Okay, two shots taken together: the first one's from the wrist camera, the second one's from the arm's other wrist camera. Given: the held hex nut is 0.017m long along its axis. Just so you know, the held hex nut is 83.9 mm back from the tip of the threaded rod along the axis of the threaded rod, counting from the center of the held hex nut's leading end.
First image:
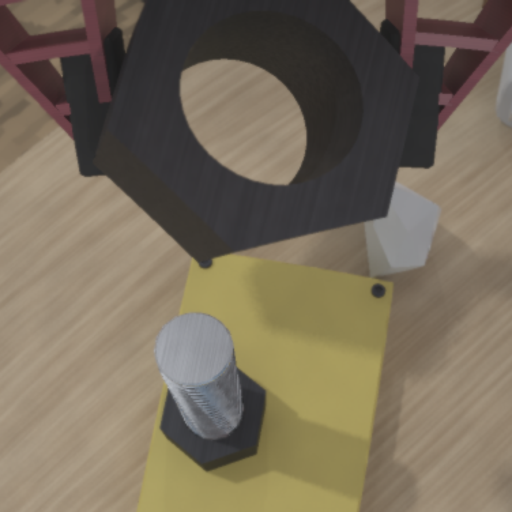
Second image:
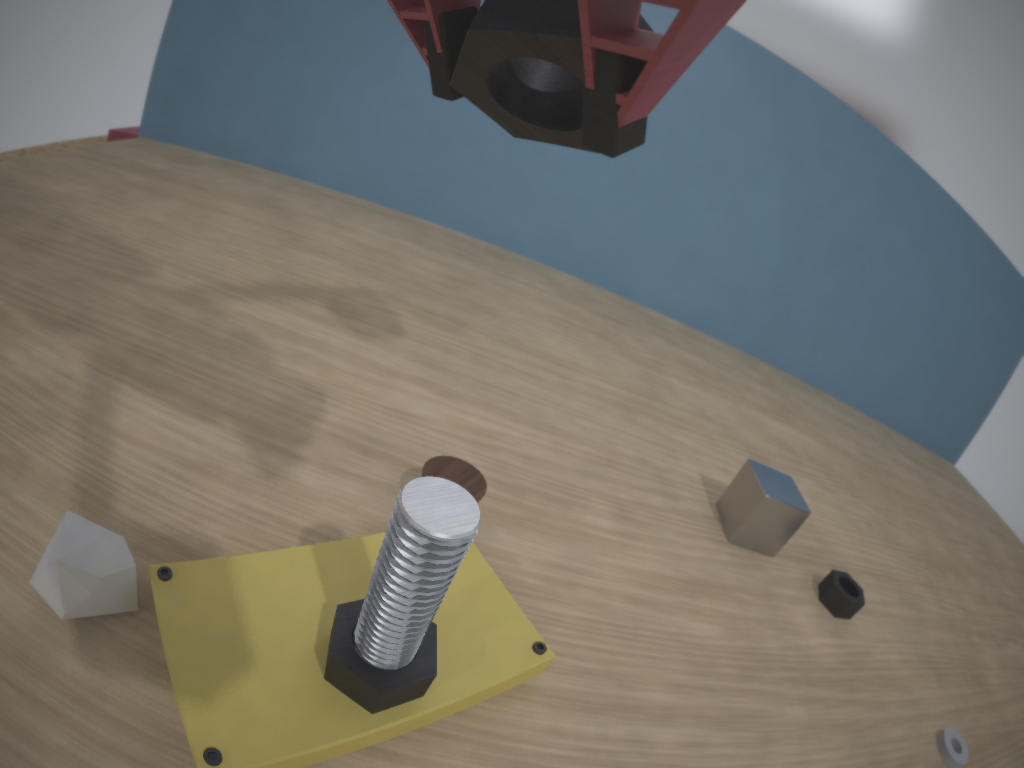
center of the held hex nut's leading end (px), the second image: x=541, y=96
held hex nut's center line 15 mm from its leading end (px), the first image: x=269, y=99
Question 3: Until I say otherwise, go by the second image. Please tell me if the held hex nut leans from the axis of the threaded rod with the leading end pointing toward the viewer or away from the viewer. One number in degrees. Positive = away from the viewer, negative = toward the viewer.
-29
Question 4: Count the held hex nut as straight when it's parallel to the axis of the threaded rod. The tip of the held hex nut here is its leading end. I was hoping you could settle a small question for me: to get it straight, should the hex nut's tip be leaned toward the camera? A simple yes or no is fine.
No
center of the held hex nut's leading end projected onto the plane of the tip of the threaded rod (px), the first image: x=249, y=343
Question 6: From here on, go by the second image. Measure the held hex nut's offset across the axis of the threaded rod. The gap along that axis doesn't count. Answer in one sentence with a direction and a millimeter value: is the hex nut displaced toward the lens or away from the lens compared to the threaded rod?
It is displaced 7.8 mm away from the lens.
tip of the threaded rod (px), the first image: x=193, y=347
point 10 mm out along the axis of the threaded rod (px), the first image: x=188, y=333
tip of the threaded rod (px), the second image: x=441, y=504
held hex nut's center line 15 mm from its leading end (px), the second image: x=566, y=40
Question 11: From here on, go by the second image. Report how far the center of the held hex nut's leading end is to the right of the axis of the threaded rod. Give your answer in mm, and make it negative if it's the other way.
-11.2
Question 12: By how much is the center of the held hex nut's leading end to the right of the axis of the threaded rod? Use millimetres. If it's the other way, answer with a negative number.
-11.2
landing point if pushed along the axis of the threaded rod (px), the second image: x=402, y=466
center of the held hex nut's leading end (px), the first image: x=231, y=131
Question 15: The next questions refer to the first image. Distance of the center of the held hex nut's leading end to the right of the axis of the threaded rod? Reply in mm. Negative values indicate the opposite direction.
13.6
